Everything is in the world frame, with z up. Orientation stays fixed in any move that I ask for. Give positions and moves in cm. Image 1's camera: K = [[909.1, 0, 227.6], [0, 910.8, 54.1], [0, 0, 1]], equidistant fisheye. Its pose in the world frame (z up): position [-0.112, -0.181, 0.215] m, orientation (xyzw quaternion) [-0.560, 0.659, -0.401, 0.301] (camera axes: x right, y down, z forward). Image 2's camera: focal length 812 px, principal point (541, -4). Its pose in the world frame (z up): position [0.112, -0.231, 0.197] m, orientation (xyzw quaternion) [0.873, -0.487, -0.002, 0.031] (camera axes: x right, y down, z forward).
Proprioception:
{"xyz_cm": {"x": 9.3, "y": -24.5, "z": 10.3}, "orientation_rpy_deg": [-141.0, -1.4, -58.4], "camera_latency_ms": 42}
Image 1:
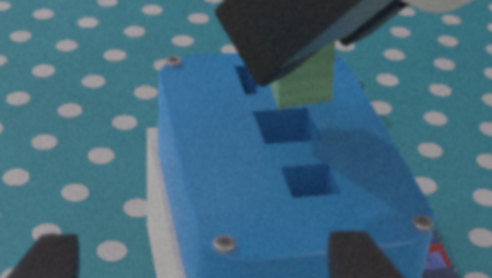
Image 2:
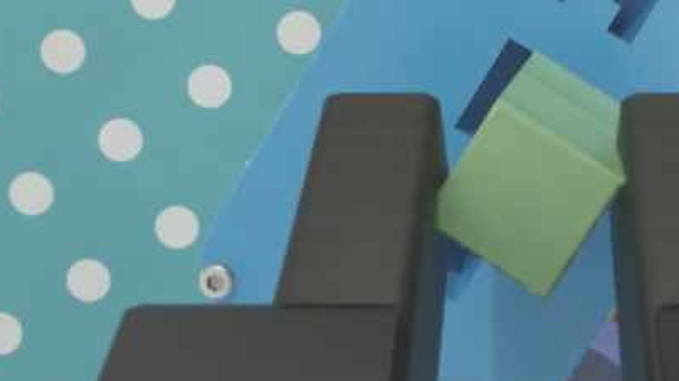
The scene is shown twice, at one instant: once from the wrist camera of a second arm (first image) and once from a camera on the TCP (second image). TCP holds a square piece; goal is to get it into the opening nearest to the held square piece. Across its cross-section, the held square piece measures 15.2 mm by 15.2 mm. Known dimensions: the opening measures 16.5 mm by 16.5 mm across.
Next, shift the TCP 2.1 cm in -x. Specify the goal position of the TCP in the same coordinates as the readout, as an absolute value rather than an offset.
{"x": 7.2, "y": -24.5, "z": 10.3}
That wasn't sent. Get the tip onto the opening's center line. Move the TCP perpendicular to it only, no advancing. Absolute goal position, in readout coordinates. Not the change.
{"x": 9.1, "y": -24.2, "z": 10.3}
